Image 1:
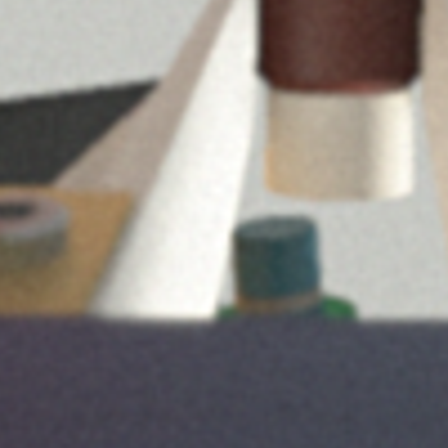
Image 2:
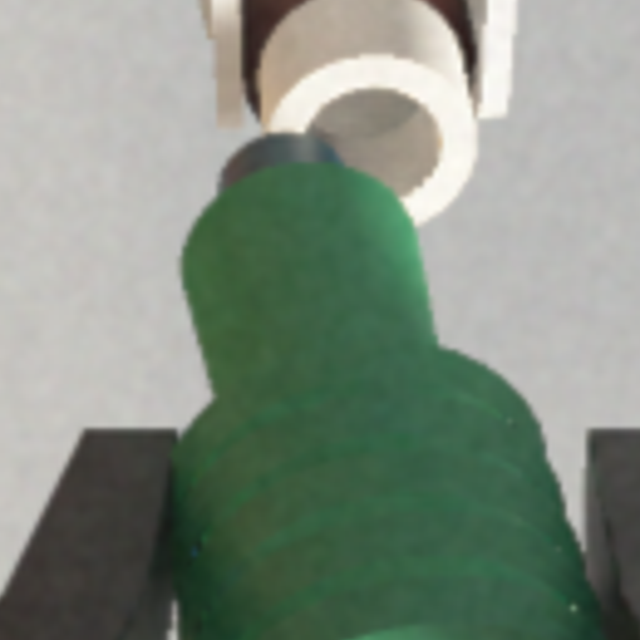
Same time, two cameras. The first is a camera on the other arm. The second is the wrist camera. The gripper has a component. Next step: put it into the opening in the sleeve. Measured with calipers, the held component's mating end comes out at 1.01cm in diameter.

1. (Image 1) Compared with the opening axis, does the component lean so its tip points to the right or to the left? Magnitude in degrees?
5 deg left
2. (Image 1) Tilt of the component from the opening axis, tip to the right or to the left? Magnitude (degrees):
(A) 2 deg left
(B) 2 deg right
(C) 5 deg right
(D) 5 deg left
D
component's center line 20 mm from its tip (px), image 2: [319, 345]
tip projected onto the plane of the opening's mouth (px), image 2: [278, 152]
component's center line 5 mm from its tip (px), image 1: [276, 271]
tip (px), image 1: [273, 225]
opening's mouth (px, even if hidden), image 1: [337, 186]
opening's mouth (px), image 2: [370, 148]
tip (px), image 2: [281, 183]
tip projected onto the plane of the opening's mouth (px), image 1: [274, 185]
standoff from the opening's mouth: 4.4 mm
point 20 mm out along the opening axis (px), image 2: [391, 298]
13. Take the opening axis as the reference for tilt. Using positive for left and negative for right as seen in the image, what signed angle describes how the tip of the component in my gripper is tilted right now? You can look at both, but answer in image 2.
5°
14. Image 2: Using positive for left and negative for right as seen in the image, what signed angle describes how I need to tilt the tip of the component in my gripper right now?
-5°
